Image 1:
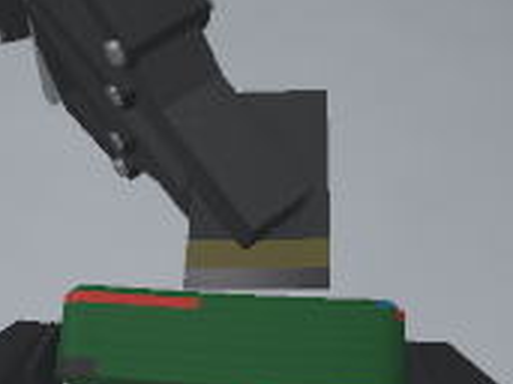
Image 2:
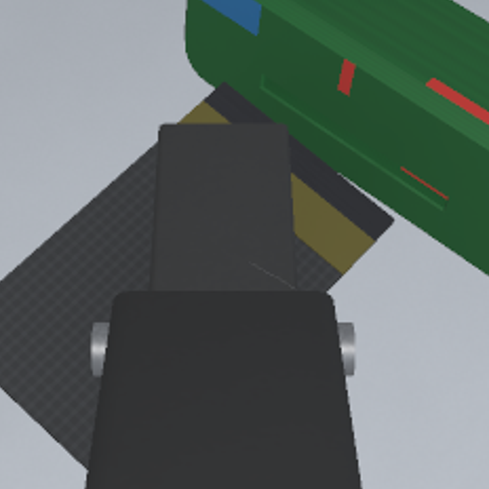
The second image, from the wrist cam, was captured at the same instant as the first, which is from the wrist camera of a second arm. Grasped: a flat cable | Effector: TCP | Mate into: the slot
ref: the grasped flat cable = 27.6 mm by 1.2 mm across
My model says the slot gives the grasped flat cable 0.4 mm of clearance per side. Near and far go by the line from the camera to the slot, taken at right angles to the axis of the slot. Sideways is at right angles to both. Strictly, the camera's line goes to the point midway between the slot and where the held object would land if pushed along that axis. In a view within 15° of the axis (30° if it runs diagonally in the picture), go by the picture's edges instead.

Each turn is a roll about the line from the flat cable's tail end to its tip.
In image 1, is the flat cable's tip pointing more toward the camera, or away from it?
toward
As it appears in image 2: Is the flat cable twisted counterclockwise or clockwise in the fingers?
clockwise
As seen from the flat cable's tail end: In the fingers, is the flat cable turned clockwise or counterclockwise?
clockwise
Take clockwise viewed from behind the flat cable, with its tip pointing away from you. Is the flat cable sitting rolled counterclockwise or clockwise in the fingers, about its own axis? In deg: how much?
clockwise, 14°
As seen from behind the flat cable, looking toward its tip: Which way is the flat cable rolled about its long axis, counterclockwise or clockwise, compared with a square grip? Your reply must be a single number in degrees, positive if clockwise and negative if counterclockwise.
14
